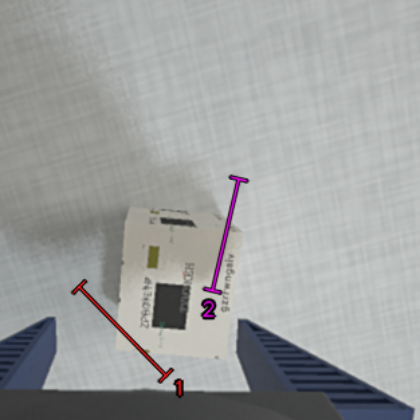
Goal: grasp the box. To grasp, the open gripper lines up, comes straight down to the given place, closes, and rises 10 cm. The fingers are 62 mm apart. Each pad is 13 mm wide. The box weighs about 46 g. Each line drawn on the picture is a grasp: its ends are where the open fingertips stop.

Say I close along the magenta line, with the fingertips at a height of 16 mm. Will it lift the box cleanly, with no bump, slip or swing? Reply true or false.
false
